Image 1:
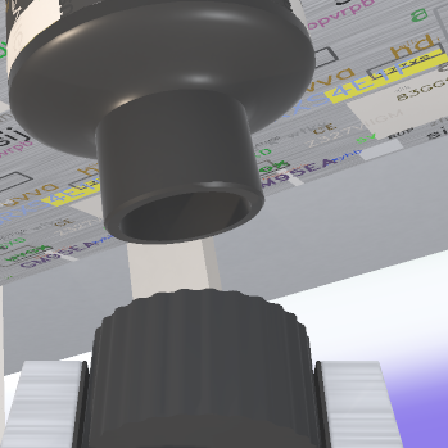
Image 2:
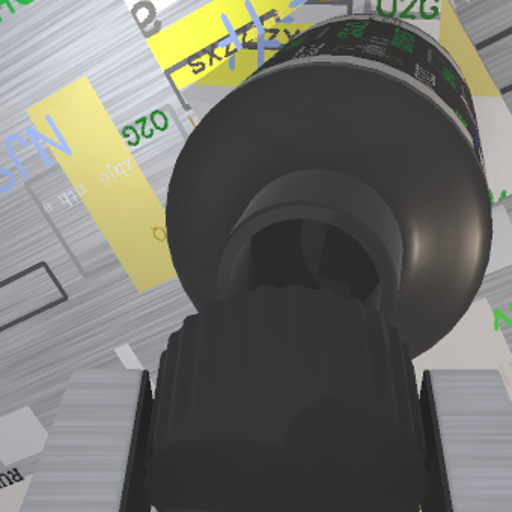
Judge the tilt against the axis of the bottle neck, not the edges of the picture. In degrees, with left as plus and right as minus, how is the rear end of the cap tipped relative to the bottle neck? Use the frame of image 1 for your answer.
+8°
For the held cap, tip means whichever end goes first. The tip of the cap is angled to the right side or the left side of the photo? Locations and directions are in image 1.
It is angled to the right side.
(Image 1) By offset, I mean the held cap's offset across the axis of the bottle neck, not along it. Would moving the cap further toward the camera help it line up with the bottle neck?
No
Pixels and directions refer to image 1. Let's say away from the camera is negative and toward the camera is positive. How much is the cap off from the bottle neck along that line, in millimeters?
+3.4 mm
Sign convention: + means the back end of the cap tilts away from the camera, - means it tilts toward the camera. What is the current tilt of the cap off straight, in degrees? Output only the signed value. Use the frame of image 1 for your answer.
-18
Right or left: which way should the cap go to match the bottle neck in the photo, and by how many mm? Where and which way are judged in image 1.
Right, 0.7 mm
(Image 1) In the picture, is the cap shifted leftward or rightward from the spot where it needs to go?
It's shifted leftward.
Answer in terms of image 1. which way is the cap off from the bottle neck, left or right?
left
